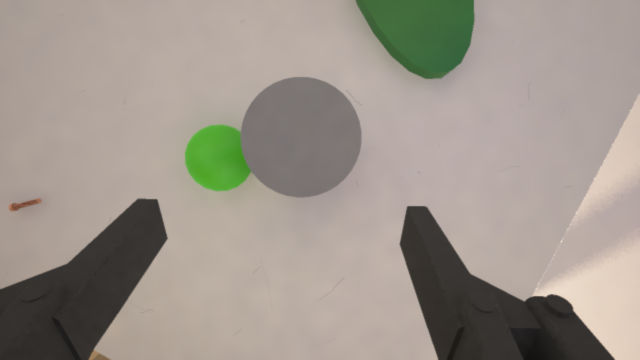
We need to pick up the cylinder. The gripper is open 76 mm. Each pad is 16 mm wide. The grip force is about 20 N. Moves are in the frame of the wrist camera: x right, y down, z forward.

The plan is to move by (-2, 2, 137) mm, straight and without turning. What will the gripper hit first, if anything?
Nothing
